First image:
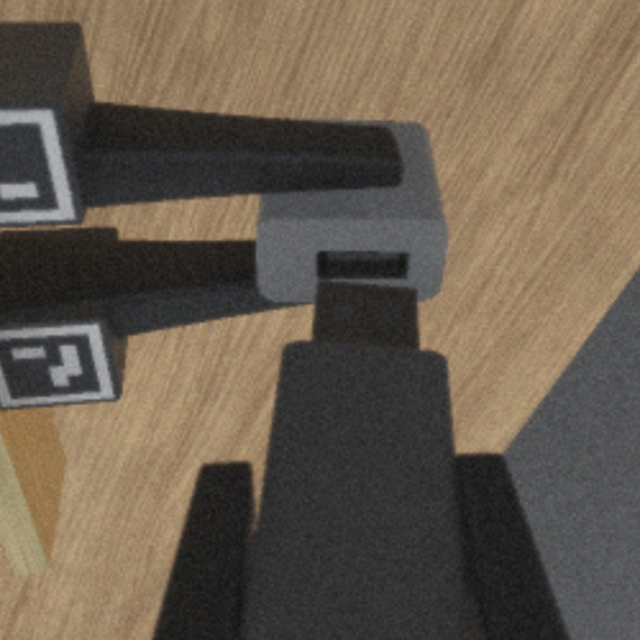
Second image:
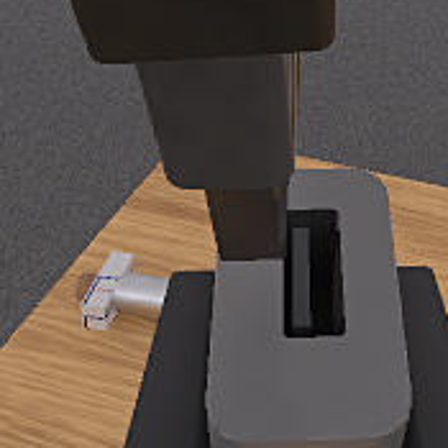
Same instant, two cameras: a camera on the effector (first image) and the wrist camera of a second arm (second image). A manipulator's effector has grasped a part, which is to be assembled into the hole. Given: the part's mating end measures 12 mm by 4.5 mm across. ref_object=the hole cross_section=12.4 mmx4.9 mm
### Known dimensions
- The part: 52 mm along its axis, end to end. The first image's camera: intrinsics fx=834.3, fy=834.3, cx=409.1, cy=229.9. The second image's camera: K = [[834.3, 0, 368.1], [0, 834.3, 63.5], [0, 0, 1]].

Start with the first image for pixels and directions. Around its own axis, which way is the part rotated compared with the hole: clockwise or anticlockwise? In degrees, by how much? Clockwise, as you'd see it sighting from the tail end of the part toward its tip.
3 deg clockwise
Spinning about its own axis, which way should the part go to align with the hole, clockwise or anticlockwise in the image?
It should go anticlockwise.
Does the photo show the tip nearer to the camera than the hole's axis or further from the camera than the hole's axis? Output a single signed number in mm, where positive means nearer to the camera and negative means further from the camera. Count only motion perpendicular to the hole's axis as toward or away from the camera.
4
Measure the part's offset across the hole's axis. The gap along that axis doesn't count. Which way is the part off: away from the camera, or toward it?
toward
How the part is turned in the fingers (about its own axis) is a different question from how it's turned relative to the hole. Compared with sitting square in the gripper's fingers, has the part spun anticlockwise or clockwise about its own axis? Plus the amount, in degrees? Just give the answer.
4 deg clockwise
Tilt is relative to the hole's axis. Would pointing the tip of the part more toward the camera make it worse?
No
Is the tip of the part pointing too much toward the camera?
No
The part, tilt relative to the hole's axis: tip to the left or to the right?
right
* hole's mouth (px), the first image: (363, 265)
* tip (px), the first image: (365, 297)
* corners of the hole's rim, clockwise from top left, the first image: (316, 251), (410, 251), (407, 278), (316, 278)
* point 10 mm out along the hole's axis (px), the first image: (366, 318)
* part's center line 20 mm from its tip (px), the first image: (361, 423)
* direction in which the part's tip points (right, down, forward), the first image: [-0.02, -0.58, 0.82]
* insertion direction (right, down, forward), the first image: [-0.09, -0.64, 0.77]
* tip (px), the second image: (258, 190)
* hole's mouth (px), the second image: (312, 269)
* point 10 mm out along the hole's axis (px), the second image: (316, 191)
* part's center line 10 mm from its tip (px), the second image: (244, 99)
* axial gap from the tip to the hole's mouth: 11 mm
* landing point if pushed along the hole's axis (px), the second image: (259, 273)
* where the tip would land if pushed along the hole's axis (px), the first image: (361, 240)
